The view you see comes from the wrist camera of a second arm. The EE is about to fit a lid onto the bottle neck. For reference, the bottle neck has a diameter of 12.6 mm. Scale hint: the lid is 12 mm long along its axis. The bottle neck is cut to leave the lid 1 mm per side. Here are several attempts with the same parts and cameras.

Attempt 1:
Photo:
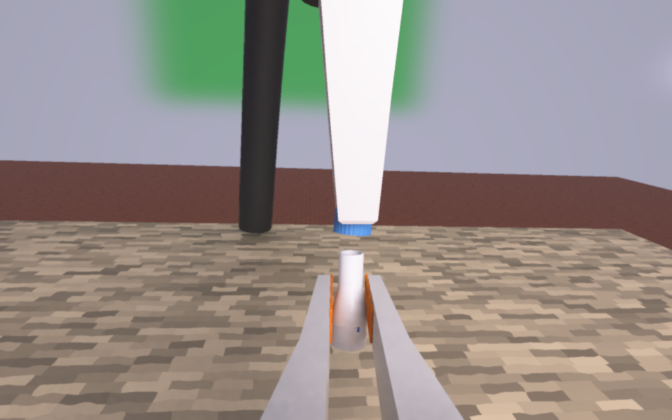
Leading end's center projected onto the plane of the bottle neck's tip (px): (351, 251)

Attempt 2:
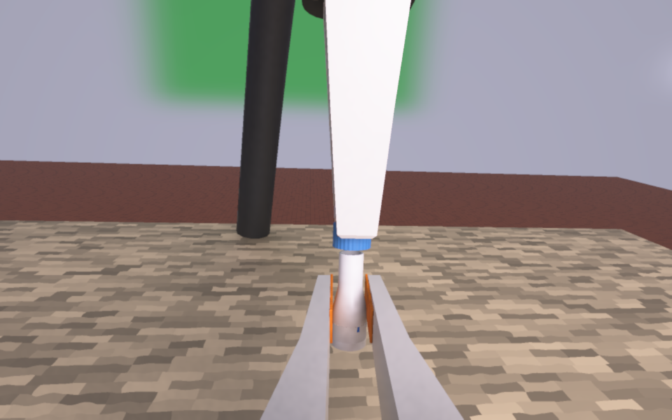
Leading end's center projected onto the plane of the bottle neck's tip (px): (351, 252)

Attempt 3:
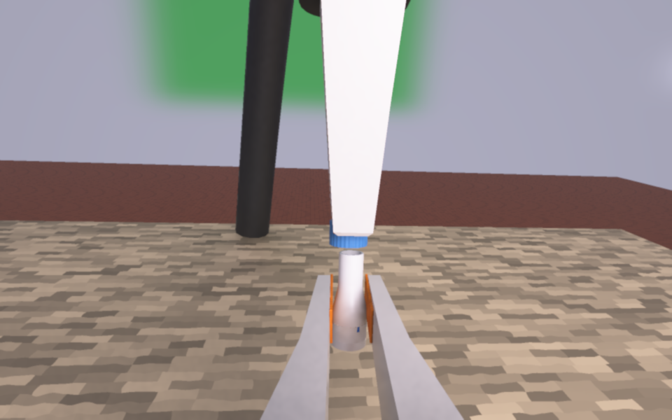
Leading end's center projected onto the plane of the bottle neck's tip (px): (347, 252)

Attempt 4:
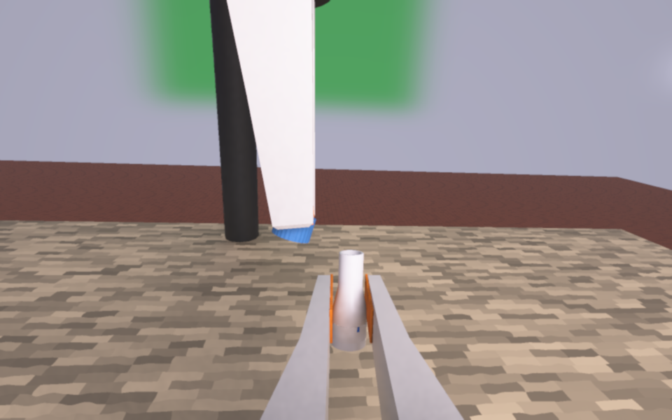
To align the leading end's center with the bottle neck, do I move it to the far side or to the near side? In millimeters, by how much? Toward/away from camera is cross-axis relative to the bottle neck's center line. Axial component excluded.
Far side, 1.7 mm
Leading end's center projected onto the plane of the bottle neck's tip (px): (290, 252)

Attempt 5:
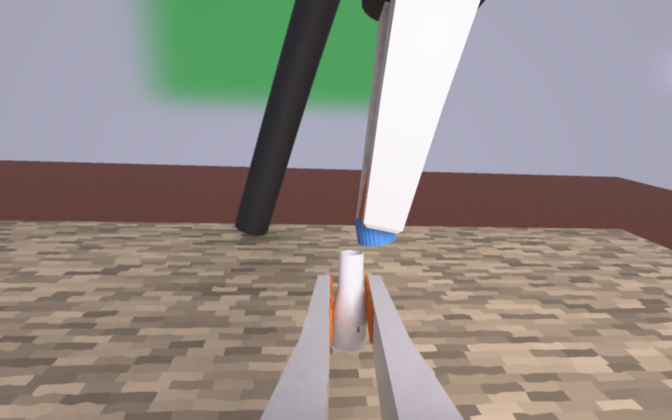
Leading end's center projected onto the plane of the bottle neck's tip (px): (376, 253)

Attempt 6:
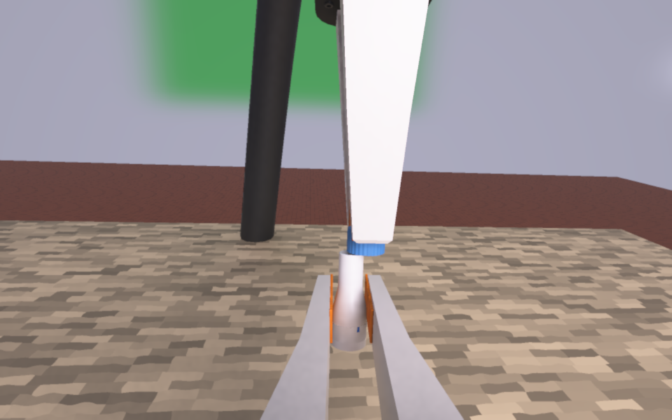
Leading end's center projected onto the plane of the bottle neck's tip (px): (365, 252)

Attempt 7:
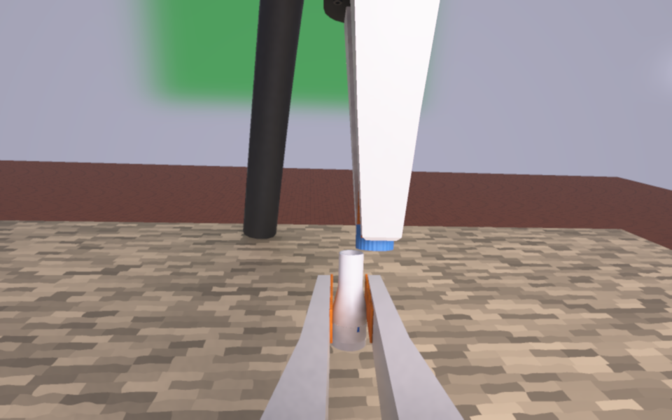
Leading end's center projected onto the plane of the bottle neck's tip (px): (374, 252)
